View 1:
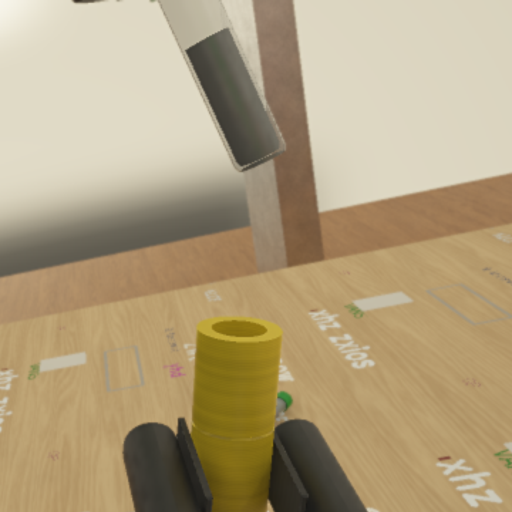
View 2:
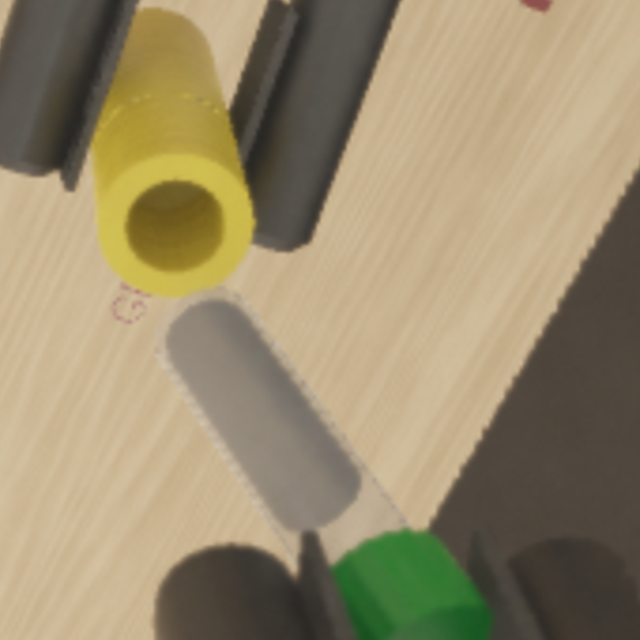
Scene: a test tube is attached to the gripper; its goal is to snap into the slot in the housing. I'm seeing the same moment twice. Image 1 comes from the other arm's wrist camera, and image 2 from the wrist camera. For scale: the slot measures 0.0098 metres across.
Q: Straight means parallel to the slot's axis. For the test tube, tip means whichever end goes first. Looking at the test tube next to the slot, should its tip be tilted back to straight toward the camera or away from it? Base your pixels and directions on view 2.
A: Its tip should be tilted back away from the camera.
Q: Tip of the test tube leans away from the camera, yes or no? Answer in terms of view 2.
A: No
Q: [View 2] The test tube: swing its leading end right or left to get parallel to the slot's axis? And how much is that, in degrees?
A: Right, 18°
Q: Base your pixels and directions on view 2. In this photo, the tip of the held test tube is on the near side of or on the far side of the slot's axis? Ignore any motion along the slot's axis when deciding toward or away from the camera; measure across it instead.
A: Near side
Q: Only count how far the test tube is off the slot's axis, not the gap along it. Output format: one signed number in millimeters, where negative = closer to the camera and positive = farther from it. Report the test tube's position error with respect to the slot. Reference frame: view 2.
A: -3.1
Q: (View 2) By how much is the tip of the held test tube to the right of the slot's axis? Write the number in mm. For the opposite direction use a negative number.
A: +0.6
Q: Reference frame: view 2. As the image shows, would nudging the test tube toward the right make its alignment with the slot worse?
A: Yes
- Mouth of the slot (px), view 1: (239,328)
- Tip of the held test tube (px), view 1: (261,161)
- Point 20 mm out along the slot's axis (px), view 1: (246,218)
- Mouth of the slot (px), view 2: (175,226)
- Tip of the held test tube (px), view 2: (198,324)
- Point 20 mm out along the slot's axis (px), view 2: (188,310)
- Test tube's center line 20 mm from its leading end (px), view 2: (308,482)
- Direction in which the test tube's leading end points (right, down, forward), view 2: [-0.32, -0.62, 0.71]
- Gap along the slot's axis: 30.1 mm
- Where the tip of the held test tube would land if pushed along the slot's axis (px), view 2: (176,196)
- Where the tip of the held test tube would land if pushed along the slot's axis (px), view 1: (249,333)
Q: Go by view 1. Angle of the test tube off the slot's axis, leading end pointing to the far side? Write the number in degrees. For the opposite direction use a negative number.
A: -1
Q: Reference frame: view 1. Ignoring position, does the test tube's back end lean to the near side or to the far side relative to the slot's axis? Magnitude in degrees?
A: Far side, 1°
